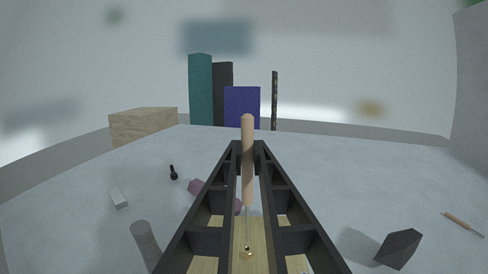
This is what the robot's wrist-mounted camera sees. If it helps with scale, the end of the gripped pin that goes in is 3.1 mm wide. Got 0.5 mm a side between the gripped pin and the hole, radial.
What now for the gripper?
It's lined up and straight, so push it straight in.
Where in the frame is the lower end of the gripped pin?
(246, 241)
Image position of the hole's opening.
(247, 248)
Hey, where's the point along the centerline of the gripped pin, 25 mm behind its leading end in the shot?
(247, 220)
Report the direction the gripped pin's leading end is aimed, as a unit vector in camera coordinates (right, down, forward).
[0.00, 0.96, 0.27]
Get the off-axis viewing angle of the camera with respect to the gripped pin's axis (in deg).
42
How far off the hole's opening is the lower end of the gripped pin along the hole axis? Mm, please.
10.1 mm
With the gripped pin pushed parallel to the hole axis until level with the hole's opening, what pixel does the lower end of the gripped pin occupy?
(246, 248)
